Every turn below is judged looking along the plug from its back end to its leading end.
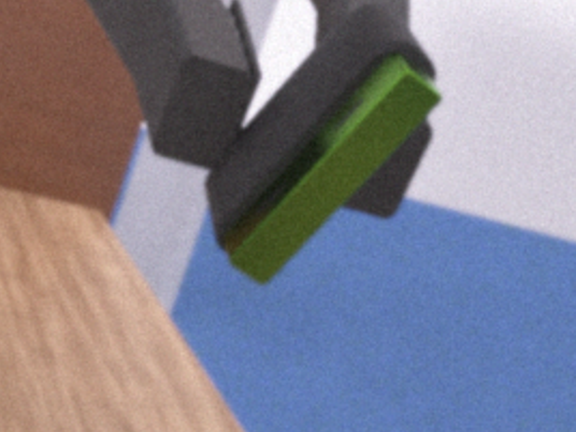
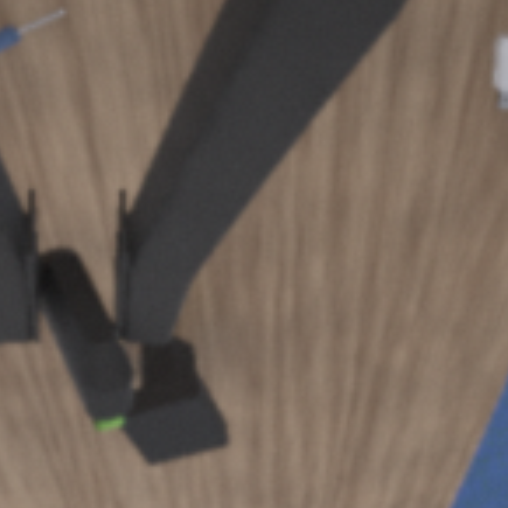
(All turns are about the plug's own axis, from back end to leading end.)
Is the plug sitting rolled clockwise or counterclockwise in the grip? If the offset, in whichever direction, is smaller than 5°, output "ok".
Counterclockwise
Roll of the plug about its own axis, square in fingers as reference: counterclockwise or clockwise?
Counterclockwise
